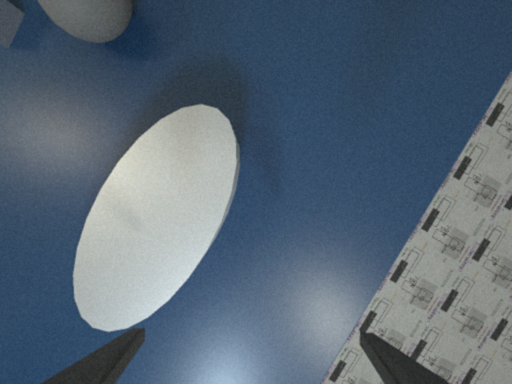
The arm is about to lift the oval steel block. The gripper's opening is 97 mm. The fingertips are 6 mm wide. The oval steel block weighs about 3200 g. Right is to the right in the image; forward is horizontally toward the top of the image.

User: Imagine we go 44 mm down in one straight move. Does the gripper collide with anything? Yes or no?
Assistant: No
